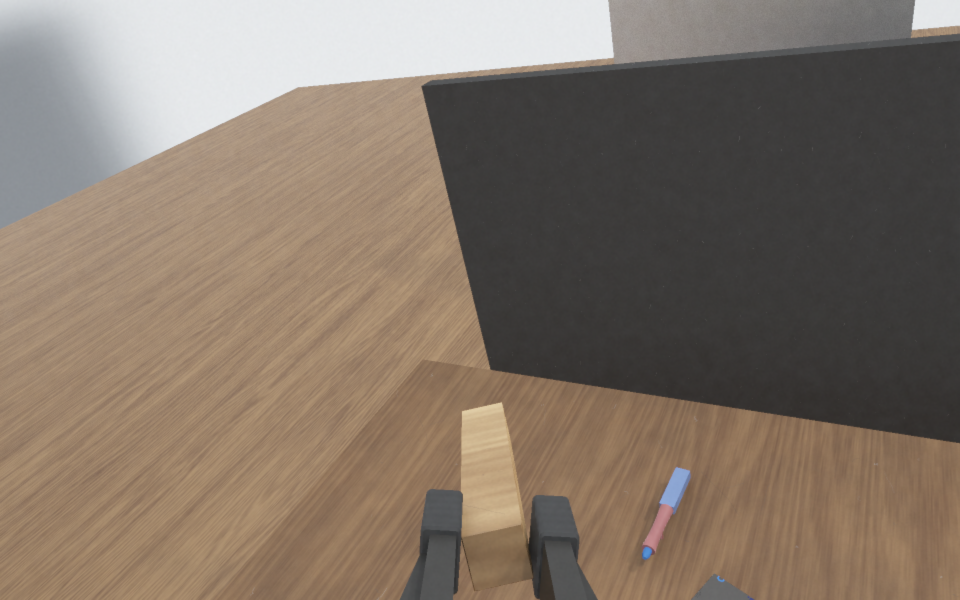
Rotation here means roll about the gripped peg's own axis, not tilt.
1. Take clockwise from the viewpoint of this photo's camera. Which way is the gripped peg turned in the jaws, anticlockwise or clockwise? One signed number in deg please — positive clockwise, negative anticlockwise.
-16
